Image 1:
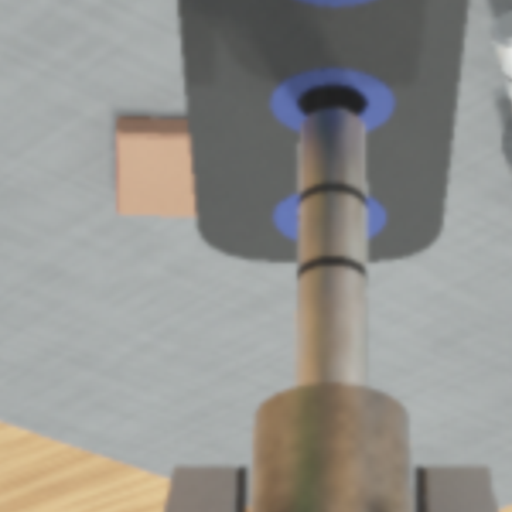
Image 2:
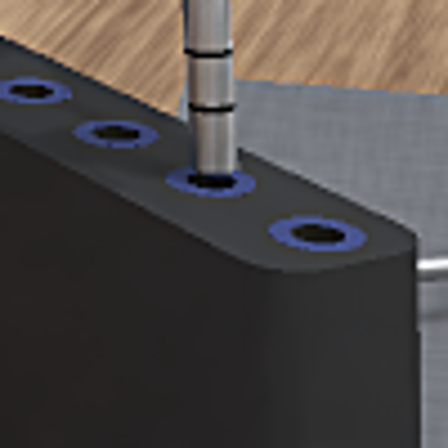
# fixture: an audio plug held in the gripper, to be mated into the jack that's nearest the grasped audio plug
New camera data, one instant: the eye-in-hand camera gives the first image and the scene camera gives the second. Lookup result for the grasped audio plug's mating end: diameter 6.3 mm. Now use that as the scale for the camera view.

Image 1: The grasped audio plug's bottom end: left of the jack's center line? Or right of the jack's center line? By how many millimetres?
0 mm
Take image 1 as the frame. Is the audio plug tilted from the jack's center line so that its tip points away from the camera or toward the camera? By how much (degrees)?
Away, 3 degrees
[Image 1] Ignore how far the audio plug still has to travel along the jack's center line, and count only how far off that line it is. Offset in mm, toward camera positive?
-1 mm
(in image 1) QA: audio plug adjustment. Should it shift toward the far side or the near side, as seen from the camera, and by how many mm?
Near side, 1 mm
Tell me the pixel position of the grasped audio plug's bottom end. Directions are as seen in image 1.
(332, 120)
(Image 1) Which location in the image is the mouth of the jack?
(332, 103)
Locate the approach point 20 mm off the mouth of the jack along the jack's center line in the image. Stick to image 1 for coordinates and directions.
(332, 297)
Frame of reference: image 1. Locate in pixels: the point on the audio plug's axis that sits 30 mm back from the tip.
(331, 421)
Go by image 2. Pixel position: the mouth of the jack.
(211, 181)
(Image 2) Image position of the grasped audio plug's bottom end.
(215, 173)
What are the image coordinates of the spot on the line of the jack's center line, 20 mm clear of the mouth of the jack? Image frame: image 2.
(209, 37)
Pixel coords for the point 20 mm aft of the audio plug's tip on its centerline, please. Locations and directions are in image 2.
(207, 27)
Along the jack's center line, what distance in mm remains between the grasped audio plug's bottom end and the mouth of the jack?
1 mm
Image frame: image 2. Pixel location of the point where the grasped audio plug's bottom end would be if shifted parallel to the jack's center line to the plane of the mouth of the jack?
(215, 183)
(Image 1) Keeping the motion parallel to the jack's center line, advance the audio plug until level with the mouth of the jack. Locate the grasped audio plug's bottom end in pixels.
(332, 108)
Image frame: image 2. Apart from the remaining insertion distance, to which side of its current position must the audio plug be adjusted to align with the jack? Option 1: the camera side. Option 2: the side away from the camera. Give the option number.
2
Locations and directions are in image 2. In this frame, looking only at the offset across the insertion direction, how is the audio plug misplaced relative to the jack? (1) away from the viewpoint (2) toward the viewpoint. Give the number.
2
